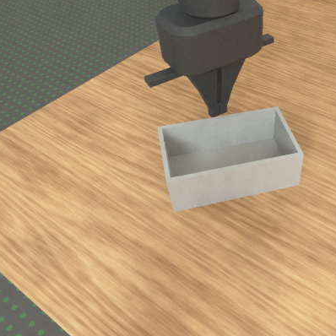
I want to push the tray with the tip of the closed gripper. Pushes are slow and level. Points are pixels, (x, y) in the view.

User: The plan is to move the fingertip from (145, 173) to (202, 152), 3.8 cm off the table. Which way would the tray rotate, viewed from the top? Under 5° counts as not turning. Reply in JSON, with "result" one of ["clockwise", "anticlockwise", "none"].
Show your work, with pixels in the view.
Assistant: In the view, it goes mostly right.
The center of mass is at (229, 159). Projected to the push's height, it's at (228, 143).
The push's line passes through the center of mass.
Pushing right, through the center of mass, slides it with almost no turn.
Answer: {"result": "none"}
